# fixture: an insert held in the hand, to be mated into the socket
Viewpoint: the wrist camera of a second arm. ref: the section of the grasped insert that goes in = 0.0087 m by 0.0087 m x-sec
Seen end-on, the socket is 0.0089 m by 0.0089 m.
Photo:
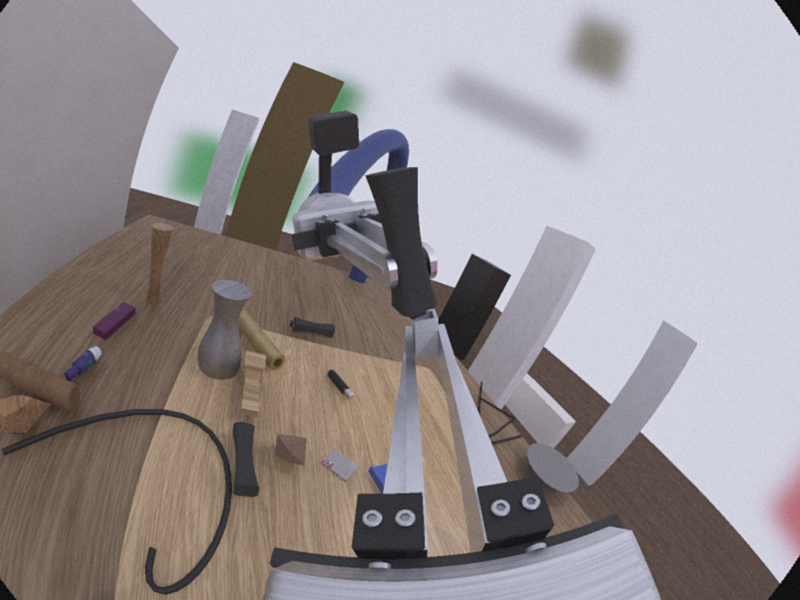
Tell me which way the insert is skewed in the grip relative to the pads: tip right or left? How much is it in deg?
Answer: right, 6 degrees

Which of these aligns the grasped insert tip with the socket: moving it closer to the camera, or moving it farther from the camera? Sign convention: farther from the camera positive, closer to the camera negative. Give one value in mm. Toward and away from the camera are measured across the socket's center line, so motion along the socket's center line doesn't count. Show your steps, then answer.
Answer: Tip at (415, 313), socket at (424, 314)
Gap along the axis ≈ 1.2 mm
Pushed straight in, it lands at (415, 315)
Its miss has a component of 0.6 px closer to the camera
Scale that way ≈ 0.87 px/mm
Offset = 0.6 / 0.87 = 0.7 mm
Final answer: 0.7

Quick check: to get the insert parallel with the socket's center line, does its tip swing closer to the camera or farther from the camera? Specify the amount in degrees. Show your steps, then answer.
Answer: If it were straight, the insert would be seen about 63° from end-on
It's seen about 59° from end-on
Its tail end leans 63 - 59 = 4° closer to the camera, so its tip points farther from the camera
Final answer: closer, 4 degrees

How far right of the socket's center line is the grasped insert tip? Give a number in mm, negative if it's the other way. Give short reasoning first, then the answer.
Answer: Tip at (415, 313), socket at (424, 314)
Gap along the axis ≈ 1.2 mm
Pushed straight in, it lands at (415, 315)
Its miss has a component of 8.6 px left
Scale that way ≈ 1.9 px/mm
Offset = 8.6 / 1.9 = 4.5 mm
Final answer: -4.5

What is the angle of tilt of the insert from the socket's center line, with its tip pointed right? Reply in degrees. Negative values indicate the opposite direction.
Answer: 5

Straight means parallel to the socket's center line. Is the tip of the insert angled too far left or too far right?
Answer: Too far right

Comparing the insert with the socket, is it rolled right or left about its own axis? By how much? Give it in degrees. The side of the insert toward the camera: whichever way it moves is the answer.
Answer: Can't tell exactly from this view: probably between 12 degrees right and 41 degrees right. I'd look again from closer, or from another side.
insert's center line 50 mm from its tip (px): (399, 220)
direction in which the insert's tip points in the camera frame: [0.18, 0.87, 0.45]
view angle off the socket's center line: 63 degrees
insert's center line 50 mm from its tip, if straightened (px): (409, 218)
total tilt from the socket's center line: 7 degrees
